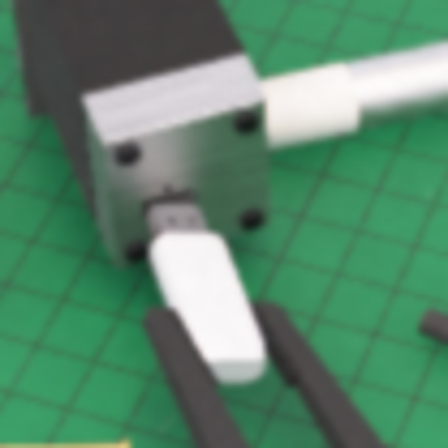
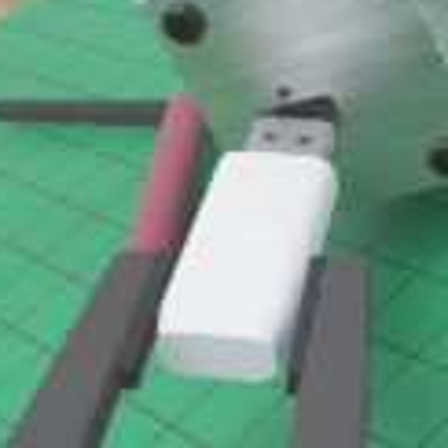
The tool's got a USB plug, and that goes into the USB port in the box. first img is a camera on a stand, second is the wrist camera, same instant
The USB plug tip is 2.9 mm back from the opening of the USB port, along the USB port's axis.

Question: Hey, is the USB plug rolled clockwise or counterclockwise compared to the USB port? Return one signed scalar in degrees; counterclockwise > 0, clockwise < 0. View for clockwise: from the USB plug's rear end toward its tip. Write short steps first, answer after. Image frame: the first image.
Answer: Across its tip, its midline runs from [149, 210] to [195, 211]
Matched to the USB port, that would run from [148, 217] to [196, 205]
So it's rolled about 22° clockwise
So: -22
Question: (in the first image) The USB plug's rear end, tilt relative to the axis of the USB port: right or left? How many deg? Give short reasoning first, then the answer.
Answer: Tip at [172, 211]
50 mm back along its center line: [231, 366]
If it were straight, that would be at [239, 363]
The difference has a component of 9.2 px left
At about 4.43 px/mm, that's 9.2 / 4.43 = 2.1 mm
Its rear end leans asin(2.1 / 50) = 2° that way, so its tip points right
So: 2 degrees left
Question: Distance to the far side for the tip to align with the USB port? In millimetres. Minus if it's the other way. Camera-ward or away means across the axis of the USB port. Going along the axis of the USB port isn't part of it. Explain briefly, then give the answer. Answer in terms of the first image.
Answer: The first image: tip at [172, 211], USB port at [168, 202]
The second image: tip at [295, 130], USB port at [298, 119]
Let g be the gap along the axis, d the offset away from the first image's camera, and s the offset to the right in the first image
s ≈ 0.0 mm
In the first image it looks 2.2 mm out along the axis: 0.75 g + 0.66 d = 2.2
In the second image it looks 0.1 mm across the axis (right is positive): 0.79 d + 0.62 s = 0.1
Solving: g = 2.8 mm, d = 0.1 mm
So: -0.1
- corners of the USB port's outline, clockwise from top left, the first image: [143, 202], [192, 189], [193, 202], [144, 216]
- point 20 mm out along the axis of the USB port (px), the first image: [194, 260]
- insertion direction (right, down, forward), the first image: [-0.34, -0.63, 0.69]
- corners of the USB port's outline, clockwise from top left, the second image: [256, 116], [327, 96], [340, 121], [270, 141]
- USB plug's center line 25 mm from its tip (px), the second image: [260, 230]
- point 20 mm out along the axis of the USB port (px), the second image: [275, 194]
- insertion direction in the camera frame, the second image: [0.07, -0.65, 0.76]
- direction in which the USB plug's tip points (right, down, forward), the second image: [0.10, -0.66, 0.74]
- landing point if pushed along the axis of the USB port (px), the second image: [298, 119]
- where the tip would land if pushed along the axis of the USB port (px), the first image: [168, 202]
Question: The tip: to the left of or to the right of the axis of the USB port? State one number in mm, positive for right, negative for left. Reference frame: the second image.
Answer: 0.1
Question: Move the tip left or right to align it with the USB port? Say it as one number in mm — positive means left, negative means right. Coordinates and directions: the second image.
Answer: 0.1
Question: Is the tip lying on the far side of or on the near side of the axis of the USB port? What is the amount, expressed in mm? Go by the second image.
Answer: 0.1 mm to the far side
